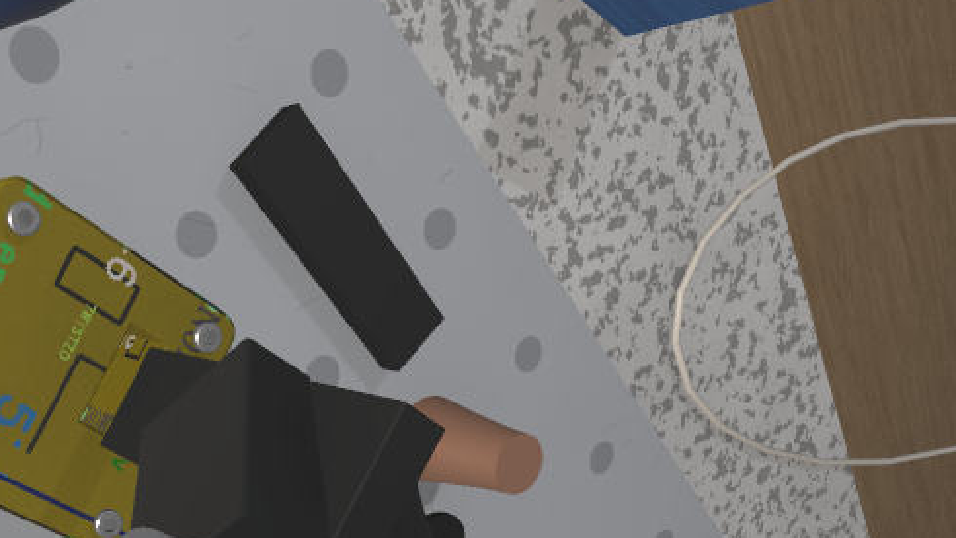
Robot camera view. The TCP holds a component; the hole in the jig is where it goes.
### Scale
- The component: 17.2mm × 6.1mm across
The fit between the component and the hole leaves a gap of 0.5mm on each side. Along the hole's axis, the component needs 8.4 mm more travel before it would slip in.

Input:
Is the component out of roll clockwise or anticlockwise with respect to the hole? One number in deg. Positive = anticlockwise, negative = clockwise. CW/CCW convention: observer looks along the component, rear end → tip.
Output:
1

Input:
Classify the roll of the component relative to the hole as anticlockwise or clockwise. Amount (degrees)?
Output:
anticlockwise, 1°

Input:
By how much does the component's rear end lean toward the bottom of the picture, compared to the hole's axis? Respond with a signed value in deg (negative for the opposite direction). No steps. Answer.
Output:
-1

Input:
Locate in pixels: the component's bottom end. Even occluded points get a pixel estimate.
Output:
[140, 404]

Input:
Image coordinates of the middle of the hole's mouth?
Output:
[123, 382]

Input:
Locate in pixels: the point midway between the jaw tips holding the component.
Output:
[274, 436]

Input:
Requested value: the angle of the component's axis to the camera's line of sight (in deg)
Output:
24°
